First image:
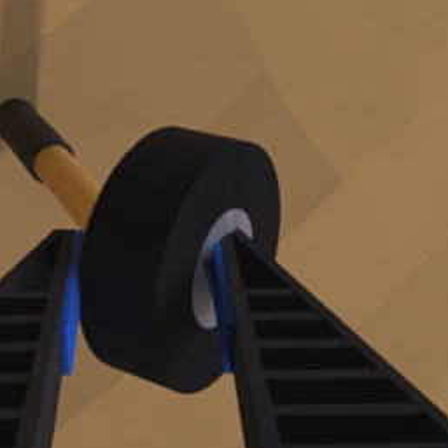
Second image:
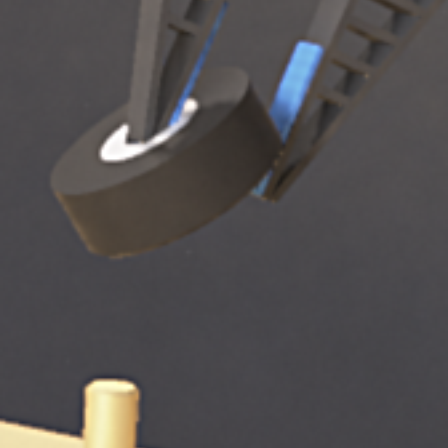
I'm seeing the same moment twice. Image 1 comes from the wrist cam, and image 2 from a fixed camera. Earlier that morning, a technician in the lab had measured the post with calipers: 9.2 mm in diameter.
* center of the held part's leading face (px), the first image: [148, 246]
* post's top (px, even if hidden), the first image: [108, 228]
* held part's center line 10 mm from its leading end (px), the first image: [203, 262]
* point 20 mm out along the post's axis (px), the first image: [144, 270]
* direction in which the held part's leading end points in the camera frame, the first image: [-0.84, -0.21, 0.49]
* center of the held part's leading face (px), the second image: [185, 193]
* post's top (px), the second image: [113, 385]
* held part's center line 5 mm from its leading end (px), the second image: [172, 170]
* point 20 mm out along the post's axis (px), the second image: [120, 275]
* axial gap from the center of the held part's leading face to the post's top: 36.6 mm
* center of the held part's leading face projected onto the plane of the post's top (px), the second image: [171, 401]
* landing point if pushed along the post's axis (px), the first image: [79, 170]
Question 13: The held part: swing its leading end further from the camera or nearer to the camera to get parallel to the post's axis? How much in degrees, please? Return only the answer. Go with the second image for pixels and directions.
nearer, 15°
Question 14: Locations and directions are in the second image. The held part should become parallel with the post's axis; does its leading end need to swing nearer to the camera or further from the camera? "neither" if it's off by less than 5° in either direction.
nearer
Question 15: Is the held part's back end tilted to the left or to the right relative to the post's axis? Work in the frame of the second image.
left
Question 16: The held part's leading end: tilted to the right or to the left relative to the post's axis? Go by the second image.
right
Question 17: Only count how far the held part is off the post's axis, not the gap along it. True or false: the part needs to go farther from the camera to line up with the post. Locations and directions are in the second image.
True
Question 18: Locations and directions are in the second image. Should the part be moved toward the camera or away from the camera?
away from the camera
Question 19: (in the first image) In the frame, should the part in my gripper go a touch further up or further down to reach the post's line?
down
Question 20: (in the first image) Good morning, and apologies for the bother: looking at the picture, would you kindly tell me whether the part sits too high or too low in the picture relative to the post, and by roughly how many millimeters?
Too high, by 13.1 mm
